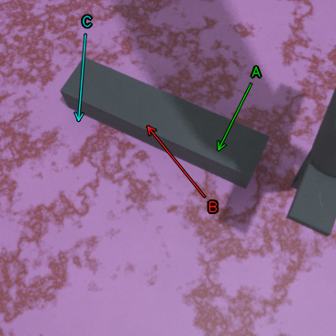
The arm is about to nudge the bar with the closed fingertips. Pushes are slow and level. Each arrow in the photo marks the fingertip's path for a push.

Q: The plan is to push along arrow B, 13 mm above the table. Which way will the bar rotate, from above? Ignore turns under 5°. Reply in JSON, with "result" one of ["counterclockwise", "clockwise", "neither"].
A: {"result": "neither"}
